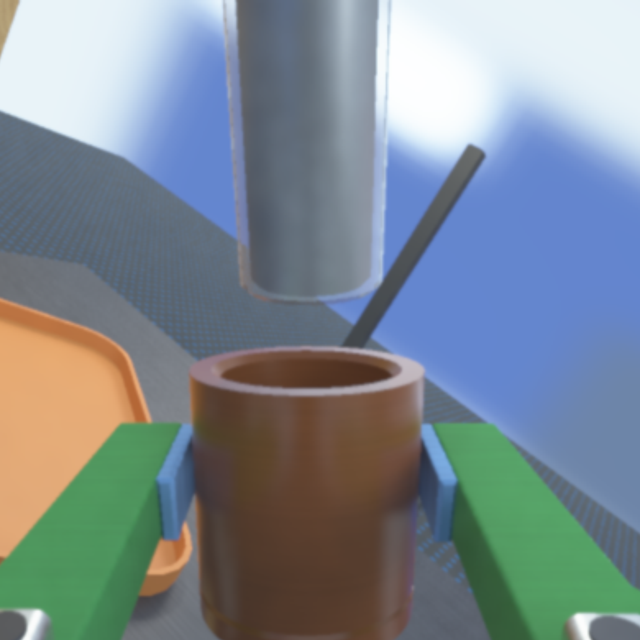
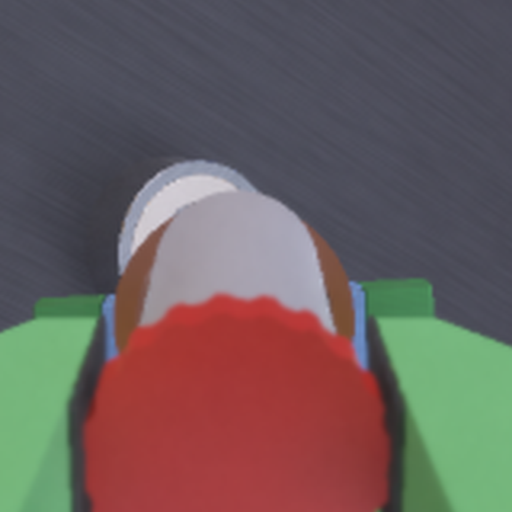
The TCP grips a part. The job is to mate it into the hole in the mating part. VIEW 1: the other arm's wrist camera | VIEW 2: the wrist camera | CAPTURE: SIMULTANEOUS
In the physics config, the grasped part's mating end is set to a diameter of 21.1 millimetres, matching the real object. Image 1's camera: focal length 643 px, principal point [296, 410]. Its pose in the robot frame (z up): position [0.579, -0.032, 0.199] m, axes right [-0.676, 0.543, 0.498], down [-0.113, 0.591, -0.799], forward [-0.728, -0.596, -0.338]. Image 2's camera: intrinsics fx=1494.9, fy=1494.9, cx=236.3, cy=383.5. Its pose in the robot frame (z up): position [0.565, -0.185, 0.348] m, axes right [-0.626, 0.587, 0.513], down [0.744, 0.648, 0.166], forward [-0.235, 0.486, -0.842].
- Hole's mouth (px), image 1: [306, 366]

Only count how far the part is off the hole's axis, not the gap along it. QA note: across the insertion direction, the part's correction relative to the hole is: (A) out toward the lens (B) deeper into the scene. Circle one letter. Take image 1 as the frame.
A

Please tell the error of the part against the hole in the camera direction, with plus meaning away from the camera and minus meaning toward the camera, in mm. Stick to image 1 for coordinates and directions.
+7.5 mm
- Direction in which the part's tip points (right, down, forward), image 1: [0.02, 0.89, 0.45]
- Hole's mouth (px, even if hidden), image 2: [234, 321]
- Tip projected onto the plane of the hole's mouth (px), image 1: [310, 356]

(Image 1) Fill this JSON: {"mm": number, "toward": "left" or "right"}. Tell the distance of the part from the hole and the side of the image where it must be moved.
{"mm": 0.6, "toward": "left"}

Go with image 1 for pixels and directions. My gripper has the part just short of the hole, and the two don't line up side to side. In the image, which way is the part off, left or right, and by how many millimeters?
Right, 0.6 mm
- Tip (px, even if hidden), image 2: [236, 269]

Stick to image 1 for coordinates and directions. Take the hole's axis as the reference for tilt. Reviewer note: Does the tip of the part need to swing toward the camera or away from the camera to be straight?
The tip needs to swing 11.4° toward the camera.
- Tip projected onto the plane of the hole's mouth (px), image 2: [235, 267]
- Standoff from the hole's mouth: 10.8 mm
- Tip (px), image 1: [310, 286]
